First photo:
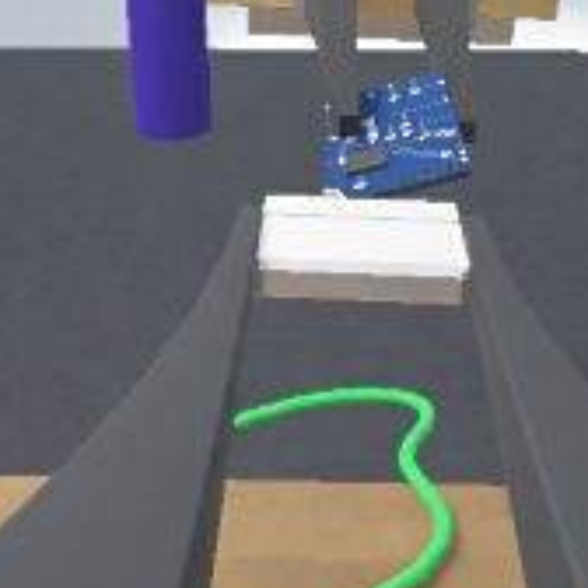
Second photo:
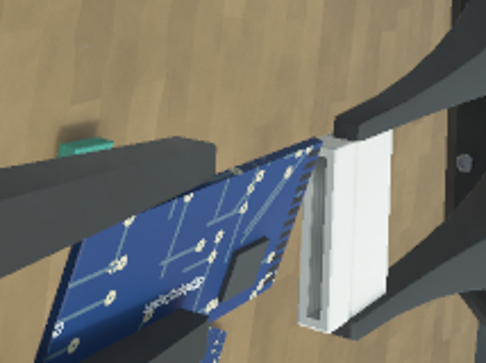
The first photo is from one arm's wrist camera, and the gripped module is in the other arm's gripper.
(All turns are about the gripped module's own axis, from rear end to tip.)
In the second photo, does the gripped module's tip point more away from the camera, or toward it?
Away

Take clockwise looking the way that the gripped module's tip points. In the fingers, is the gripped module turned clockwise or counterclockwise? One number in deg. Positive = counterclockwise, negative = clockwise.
-18

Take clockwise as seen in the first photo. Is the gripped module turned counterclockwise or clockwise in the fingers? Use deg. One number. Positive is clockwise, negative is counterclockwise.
-18
